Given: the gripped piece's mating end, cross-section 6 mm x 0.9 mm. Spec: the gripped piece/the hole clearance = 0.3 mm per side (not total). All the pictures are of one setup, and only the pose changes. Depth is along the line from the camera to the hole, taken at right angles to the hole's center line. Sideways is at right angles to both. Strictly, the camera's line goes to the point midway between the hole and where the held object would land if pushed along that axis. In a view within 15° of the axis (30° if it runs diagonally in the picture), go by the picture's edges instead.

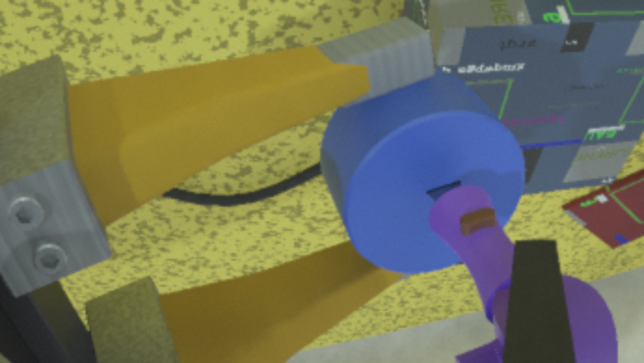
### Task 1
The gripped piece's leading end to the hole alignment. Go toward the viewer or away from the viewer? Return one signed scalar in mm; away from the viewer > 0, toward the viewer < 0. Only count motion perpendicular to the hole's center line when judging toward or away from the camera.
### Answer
0.0

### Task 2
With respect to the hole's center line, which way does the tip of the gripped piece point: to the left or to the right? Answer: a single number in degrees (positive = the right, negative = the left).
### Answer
0

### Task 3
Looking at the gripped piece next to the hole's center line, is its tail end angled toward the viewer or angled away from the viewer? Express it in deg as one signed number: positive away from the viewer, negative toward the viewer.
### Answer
0
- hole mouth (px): [444, 188]

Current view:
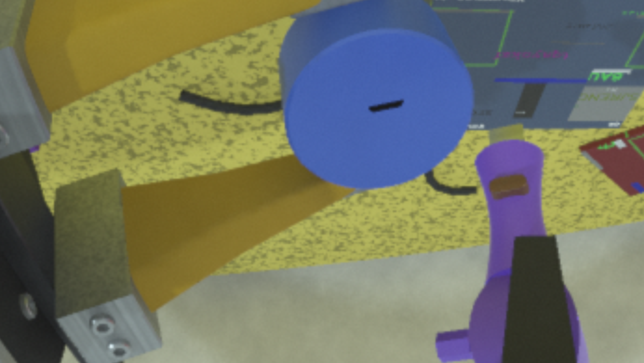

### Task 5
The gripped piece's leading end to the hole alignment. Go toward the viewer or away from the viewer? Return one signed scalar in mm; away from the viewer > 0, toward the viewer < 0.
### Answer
-5.6

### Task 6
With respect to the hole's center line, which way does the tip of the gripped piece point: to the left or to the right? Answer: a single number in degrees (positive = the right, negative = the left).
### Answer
16

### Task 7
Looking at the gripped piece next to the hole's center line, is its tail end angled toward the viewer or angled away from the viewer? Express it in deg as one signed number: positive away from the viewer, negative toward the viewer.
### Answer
7
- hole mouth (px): [386, 106]

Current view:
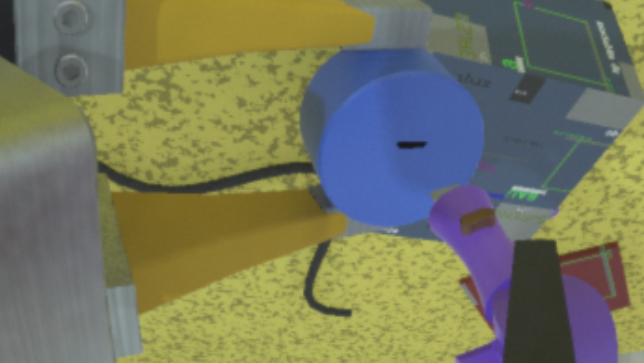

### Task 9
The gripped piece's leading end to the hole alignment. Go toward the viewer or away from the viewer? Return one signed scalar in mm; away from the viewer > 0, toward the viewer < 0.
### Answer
-0.1

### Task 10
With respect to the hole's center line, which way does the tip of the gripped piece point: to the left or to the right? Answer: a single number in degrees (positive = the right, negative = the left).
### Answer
1

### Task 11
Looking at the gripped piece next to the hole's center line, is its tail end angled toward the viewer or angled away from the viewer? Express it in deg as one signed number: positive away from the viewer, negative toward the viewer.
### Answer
2
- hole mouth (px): [411, 145]

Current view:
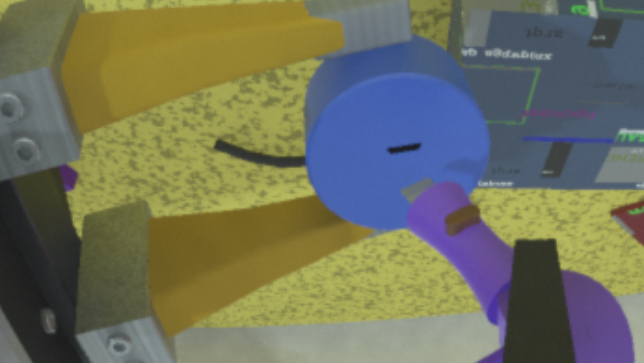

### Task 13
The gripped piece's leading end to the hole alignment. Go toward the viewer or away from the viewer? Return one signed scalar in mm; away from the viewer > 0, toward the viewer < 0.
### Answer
0.0

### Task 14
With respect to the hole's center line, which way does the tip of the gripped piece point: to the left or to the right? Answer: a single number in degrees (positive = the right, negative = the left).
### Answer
-20

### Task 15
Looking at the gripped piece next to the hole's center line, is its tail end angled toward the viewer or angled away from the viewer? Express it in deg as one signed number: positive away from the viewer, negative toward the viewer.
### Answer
8
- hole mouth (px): [404, 148]

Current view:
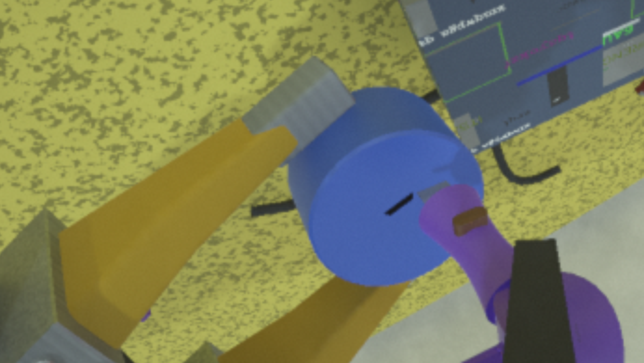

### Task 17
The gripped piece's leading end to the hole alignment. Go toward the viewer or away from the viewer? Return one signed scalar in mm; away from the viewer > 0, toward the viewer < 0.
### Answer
3.8

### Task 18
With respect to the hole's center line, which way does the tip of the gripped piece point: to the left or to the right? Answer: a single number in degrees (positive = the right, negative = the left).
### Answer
-2

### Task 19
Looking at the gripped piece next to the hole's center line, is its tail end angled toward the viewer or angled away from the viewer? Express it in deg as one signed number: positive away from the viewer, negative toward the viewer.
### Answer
3
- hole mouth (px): [399, 204]

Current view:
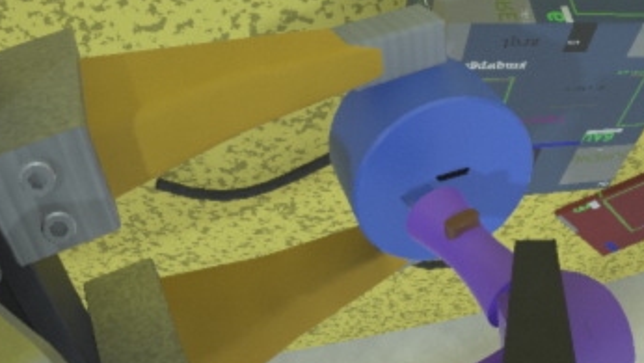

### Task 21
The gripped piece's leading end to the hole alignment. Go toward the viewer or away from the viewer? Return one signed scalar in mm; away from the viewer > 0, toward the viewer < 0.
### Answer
3.5

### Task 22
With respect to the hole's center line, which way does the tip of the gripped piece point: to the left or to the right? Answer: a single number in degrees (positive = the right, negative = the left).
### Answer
-9

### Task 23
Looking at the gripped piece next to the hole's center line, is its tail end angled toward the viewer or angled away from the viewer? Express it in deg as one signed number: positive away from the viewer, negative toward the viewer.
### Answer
7
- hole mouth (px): [453, 174]

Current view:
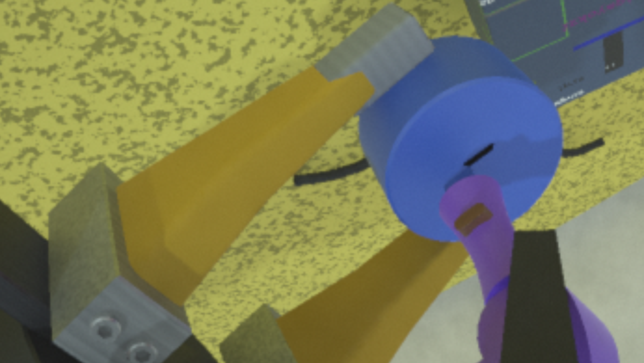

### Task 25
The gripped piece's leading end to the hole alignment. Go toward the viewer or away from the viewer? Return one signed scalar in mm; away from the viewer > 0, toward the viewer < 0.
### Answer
-0.1

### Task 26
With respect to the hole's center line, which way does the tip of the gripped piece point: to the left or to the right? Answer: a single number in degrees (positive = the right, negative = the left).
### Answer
4
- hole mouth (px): [479, 155]

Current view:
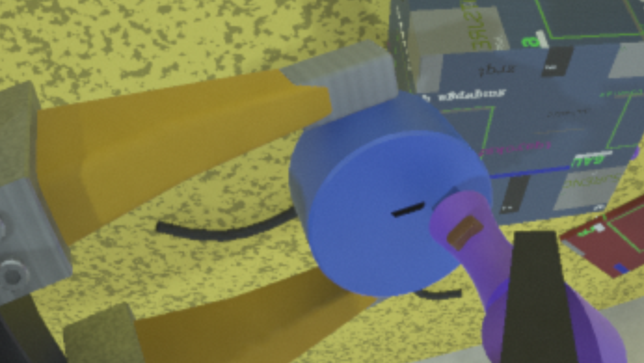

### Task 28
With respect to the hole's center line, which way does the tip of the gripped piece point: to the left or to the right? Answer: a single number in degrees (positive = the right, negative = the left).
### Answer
0

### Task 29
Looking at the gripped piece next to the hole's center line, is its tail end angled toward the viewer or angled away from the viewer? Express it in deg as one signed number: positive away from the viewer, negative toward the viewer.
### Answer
0
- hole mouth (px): [408, 210]
